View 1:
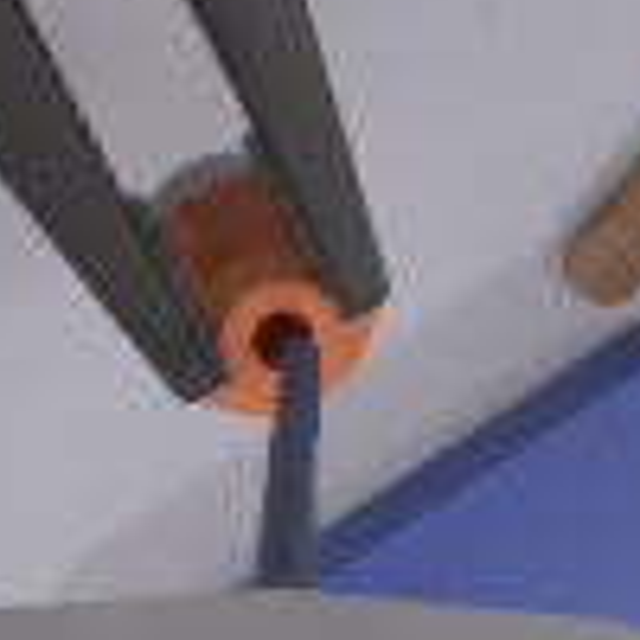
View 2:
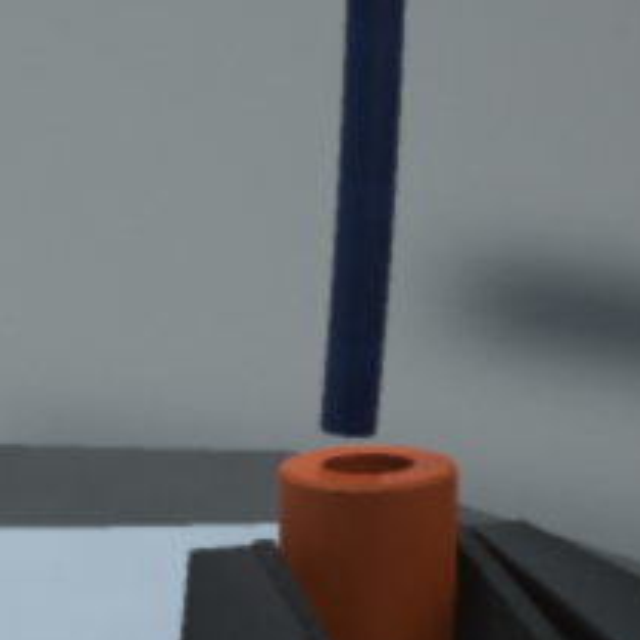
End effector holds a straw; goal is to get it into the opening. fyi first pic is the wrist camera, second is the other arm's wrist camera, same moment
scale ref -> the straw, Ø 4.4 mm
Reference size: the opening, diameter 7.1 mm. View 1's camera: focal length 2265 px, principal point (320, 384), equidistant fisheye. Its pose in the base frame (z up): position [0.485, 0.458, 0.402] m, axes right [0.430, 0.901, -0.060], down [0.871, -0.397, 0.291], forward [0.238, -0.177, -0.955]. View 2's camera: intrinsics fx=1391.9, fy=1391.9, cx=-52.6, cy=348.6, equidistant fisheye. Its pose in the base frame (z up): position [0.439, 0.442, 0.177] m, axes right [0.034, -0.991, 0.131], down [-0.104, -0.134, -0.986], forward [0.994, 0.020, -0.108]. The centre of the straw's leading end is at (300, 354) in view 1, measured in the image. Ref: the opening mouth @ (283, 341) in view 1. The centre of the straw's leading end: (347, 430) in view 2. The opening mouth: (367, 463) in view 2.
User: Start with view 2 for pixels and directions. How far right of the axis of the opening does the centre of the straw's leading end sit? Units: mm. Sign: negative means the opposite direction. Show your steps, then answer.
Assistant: Leading end at (347, 430), opening at (367, 463)
Gap along the axis ≈ 2.2 mm
Pushed straight in, it lands at (348, 459)
Its miss has a component of 19.5 px left
Scale that way ≈ 13.12 px/mm
Offset = 19.5 / 13.12 = 1.5 mm
=> -1.5
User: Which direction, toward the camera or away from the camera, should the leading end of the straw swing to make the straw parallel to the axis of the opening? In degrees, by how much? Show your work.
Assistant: If it were straight, the straw would be seen about 78° from end-on
It's seen about 77° from end-on
Its tail end leans 78 - 77 = 1° toward the camera, so its leading end points away from the camera
=> toward, 1°
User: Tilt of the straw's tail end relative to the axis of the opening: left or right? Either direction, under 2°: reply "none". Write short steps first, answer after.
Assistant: Leading end at (347, 430)
30 mm back along its center line: (374, 29)
If it were straight, that would be at (331, 29)
The difference has a component of 42.9 px right
At about 13.45 px/mm, that's 42.9 / 13.45 = 3.2 mm
Its tail end leans asin(3.2 / 30) = 6° that way, so its leading end points left
=> right
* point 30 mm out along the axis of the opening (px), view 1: (309, 391)
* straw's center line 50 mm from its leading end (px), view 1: (293, 453)
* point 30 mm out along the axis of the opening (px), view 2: (353, 57)
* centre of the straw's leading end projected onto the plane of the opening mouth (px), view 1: (298, 350)
